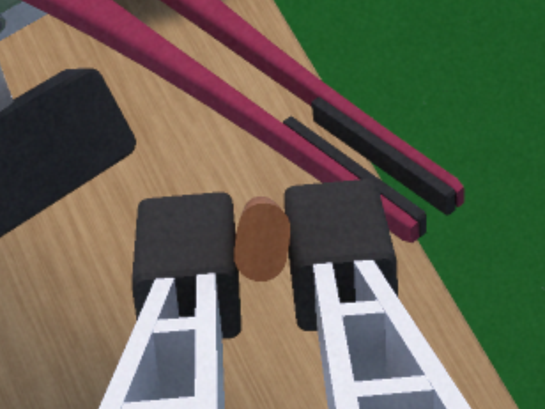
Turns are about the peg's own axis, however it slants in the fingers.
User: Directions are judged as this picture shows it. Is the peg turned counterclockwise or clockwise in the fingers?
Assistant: clockwise
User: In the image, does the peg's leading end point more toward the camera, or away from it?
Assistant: away
